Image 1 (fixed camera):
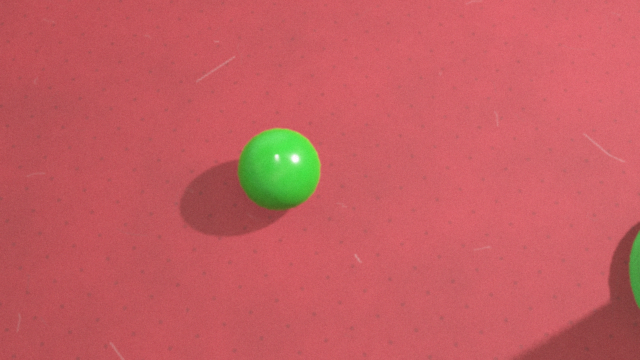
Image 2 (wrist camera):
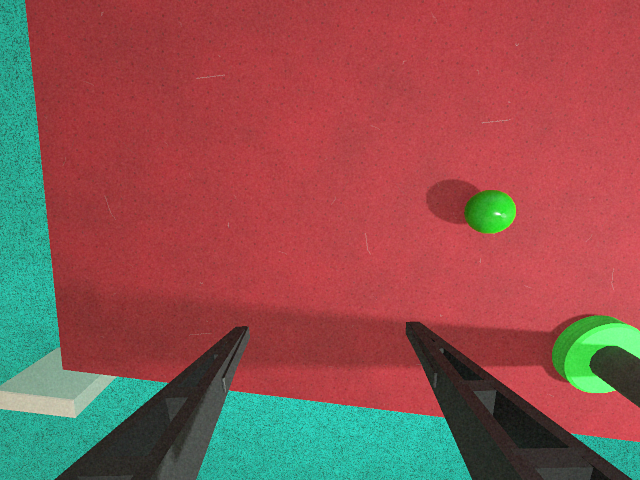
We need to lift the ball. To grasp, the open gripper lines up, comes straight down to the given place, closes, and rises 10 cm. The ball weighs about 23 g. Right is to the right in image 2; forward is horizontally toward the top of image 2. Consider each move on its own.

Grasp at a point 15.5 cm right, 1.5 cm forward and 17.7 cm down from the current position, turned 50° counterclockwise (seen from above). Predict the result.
It's held firmly, and lifts cleanly.

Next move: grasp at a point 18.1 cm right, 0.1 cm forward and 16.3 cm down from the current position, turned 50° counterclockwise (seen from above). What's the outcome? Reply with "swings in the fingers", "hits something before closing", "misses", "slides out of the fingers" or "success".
misses

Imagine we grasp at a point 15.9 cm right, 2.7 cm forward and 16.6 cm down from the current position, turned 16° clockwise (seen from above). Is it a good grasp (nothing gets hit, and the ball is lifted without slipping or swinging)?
Yes

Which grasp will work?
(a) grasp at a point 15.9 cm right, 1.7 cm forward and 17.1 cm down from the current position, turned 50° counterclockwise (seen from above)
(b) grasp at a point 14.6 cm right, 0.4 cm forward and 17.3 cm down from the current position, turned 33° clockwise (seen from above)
(a)
